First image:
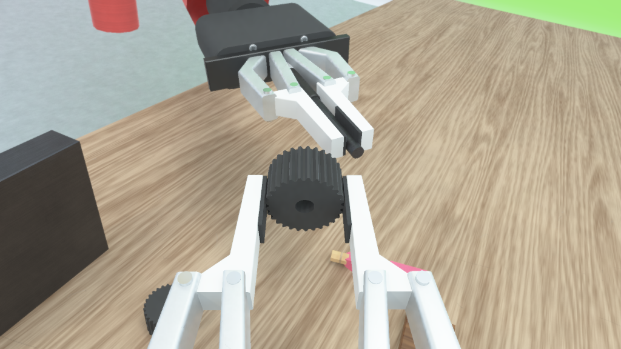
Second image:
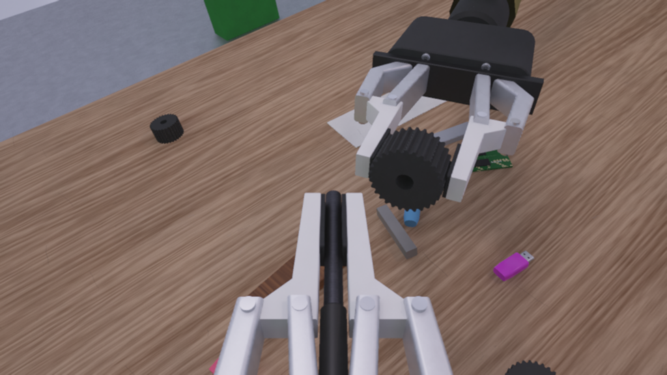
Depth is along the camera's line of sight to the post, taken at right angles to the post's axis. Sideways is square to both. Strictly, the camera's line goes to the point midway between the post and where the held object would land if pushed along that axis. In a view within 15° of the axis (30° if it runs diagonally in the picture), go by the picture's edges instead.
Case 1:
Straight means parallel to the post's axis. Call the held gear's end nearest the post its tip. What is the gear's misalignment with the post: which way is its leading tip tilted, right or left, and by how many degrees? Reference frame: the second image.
Left, 22 degrees
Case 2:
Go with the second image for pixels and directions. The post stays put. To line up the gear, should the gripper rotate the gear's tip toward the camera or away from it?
Rotate the tip 6° away from the camera.
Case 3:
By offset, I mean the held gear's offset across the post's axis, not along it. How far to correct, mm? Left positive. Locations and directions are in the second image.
29.0 mm
